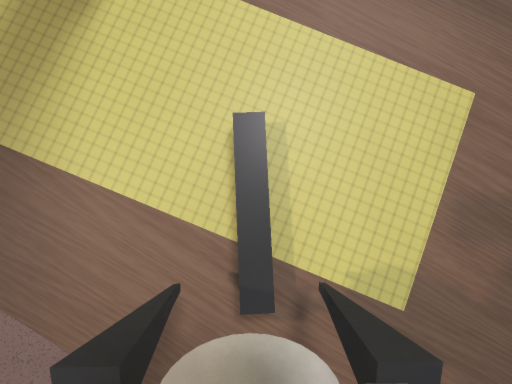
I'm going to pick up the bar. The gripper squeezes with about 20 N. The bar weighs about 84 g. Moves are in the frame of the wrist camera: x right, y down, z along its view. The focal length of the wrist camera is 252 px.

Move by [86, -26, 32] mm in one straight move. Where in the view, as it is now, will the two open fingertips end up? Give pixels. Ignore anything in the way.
[300, 240] and [415, 239]

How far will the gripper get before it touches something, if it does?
About 51 mm
